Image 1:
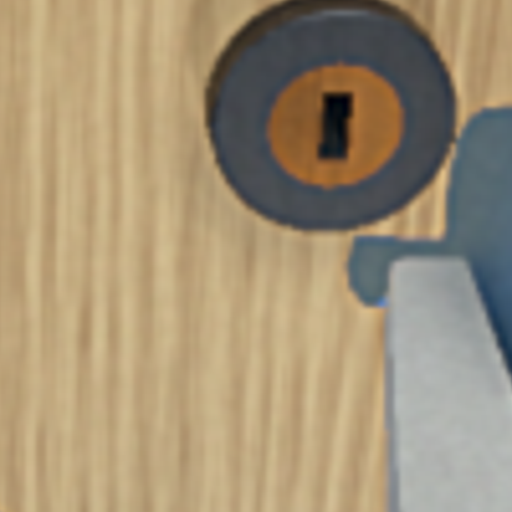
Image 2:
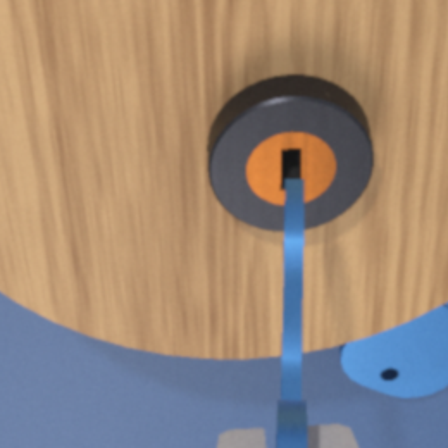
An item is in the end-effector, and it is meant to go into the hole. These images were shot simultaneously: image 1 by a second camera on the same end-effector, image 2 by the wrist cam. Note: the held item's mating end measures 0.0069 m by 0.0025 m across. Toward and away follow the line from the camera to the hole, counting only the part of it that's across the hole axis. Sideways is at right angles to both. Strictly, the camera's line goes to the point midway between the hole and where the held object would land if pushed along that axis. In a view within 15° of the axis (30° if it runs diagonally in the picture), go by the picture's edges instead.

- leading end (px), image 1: (360, 273)
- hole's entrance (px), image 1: (335, 126)
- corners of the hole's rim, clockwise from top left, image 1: (322, 91), (354, 91), (348, 160), (317, 160)
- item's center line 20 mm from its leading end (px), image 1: (424, 281)
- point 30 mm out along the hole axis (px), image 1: (399, 279)
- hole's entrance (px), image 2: (290, 169)
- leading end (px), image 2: (294, 182)
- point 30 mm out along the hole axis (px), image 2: (305, 314)
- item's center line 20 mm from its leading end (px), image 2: (292, 326)
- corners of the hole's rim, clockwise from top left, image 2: (280, 148), (301, 147), (301, 189), (280, 190)
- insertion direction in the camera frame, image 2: [0.00, -0.78, 0.63]
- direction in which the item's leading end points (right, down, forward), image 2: [0.03, -0.98, 0.20]
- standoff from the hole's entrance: 14 mm
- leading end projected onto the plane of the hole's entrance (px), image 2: (288, 119)
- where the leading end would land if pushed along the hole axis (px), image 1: (333, 204)
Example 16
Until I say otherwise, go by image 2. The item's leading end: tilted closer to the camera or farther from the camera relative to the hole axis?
closer
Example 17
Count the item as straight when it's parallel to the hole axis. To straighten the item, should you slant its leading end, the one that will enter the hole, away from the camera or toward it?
away
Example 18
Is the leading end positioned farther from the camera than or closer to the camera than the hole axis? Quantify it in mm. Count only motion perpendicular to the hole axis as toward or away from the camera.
8 mm closer
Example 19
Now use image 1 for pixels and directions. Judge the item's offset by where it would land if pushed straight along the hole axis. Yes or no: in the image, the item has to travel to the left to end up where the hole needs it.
No
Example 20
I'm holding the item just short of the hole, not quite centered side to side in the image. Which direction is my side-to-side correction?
Rightward.
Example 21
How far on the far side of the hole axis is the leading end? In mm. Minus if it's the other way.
8
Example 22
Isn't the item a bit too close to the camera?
No
